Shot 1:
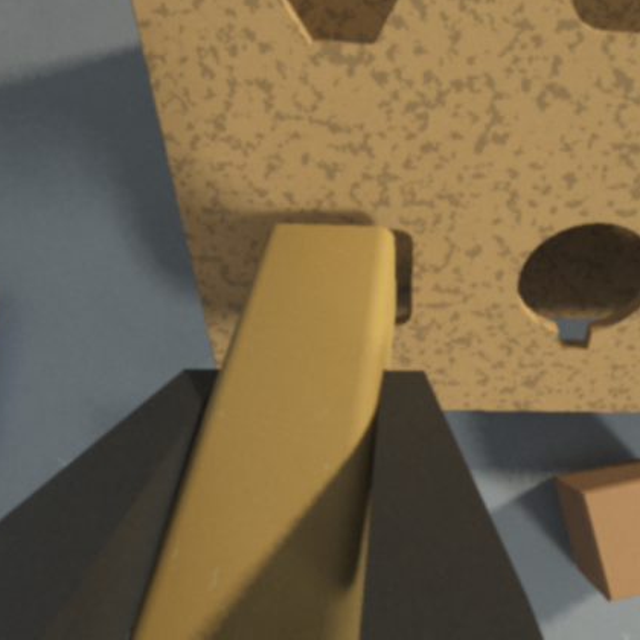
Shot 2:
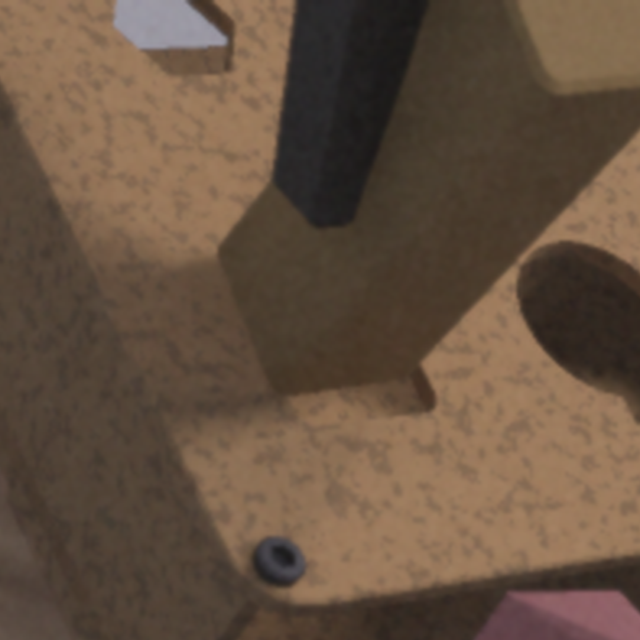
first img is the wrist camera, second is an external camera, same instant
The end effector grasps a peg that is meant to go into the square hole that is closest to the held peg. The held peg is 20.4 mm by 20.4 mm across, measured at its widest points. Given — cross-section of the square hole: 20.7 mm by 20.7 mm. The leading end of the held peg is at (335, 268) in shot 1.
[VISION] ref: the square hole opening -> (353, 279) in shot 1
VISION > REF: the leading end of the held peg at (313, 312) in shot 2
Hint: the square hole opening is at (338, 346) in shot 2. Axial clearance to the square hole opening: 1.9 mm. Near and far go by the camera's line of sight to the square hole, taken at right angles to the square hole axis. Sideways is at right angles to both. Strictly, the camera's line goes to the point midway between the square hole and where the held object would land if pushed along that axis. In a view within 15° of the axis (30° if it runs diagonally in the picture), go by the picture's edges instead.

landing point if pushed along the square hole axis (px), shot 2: (306, 323)
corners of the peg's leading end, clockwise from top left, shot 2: (217, 249), (350, 232), (406, 374), (274, 395)
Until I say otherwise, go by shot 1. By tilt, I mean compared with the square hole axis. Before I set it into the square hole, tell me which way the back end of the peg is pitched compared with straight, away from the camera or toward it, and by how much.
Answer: Away from the camera by 9°
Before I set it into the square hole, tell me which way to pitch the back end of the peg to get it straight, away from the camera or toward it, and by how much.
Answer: Toward the camera by 9°
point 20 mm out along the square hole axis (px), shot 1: (343, 358)
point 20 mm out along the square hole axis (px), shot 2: (414, 235)
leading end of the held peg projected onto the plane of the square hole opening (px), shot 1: (336, 262)
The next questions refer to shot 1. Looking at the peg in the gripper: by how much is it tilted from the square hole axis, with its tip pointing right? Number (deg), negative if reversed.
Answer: 2
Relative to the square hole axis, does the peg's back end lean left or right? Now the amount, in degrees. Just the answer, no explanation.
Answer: left, 2°
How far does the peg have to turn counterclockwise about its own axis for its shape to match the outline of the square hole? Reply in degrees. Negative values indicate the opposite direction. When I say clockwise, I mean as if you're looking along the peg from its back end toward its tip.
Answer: -1
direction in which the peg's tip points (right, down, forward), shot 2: [-0.45, 0.28, 0.85]
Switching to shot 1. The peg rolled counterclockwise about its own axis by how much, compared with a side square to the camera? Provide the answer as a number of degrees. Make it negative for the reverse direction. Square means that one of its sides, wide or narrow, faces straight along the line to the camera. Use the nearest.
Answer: 13
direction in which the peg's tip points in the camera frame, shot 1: [0.08, -0.68, 0.72]
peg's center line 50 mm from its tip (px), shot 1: (272, 576)
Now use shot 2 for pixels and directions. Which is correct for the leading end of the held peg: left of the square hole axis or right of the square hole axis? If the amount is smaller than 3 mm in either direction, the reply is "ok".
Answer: left
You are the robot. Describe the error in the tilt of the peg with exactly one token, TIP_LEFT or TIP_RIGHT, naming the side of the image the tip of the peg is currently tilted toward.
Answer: TIP_LEFT
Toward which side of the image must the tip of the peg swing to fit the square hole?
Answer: Right
